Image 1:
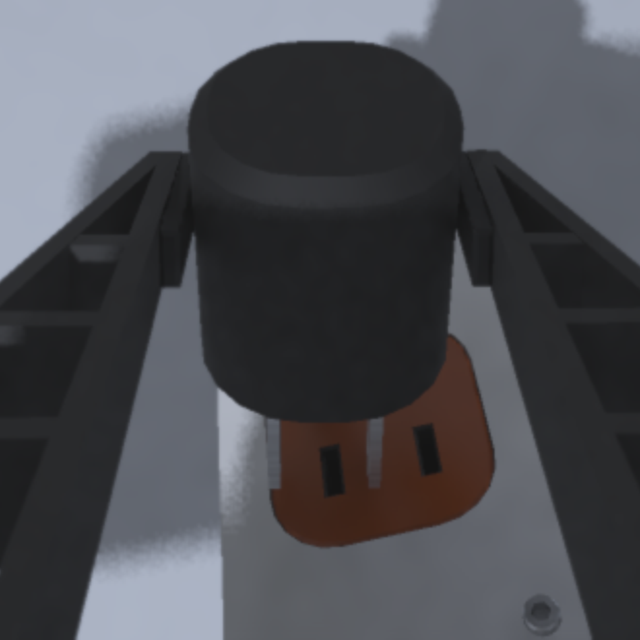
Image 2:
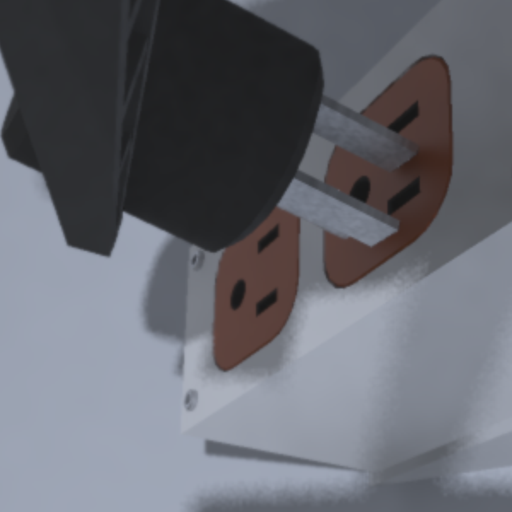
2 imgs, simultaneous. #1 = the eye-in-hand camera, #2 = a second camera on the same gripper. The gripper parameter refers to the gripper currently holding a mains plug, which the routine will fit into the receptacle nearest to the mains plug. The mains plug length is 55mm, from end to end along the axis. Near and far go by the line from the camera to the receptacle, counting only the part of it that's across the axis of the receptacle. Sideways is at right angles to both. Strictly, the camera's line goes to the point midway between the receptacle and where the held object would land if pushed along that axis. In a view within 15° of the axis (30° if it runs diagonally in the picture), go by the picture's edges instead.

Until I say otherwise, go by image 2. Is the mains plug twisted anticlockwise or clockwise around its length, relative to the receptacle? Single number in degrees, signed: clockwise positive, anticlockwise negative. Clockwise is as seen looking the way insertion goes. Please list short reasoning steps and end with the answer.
Across its tip, its midline runs from (365, 252) to (386, 170)
Matched to the receptacle, that would run from (367, 250) to (383, 172)
So it's rolled about 5° clockwise
Answer: 5
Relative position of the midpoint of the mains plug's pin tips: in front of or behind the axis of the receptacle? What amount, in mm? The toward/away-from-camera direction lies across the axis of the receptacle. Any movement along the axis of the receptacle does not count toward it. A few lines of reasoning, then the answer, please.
Image 2: tip at (376, 211), receptacle at (381, 176)
Image 1: tip at (323, 434), receptacle at (374, 427)
Let g be the gap along the axis, d the offset away from image 2's camera, and s the offset downward in image 2
s ≈ 5.0 mm
In image 2 it looks -1.0 mm out along the axis: 0.87 g + 0.49 d - 0.01 s = -1.0
In image 1 it looks -6.8 mm across the axis (right is positive): 0.68 d - 0.74 s = -6.8
Solving: g = 1.5 mm, d = -4.6 mm
Answer: in front, 4.6 mm
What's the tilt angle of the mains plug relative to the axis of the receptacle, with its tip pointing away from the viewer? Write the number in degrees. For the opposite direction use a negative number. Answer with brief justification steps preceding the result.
If it were straight, the mains plug would be seen about 60° from end-on
It's seen about 67° from end-on
Its tail end leans 67 - 60 = 7° away from the viewer, so its tip points toward the viewer
Answer: -7
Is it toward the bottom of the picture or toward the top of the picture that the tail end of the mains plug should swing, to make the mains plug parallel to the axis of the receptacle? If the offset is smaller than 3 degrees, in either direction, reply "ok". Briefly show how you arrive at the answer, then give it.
Tip at (376, 211)
30 mm back along its center line: (200, 122)
If it were straight, that would be at (193, 160)
The difference has a component of 37.7 px toward the top of the picture
At about 7.47 px/mm, that's 37.7 / 7.47 = 5.0 mm
Its tail end leans asin(5.0 / 30) = 10° that way, so its tip points toward the bottom of the picture
Answer: down
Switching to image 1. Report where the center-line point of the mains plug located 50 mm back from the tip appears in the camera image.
(325, 139)
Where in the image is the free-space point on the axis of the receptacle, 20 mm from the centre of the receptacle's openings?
(346, 324)
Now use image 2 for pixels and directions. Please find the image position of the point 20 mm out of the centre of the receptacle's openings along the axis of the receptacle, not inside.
(264, 142)
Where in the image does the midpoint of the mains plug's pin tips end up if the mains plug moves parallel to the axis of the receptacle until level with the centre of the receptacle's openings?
(384, 213)
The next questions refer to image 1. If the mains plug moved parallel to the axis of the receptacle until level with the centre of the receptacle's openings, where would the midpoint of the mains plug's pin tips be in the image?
(326, 441)
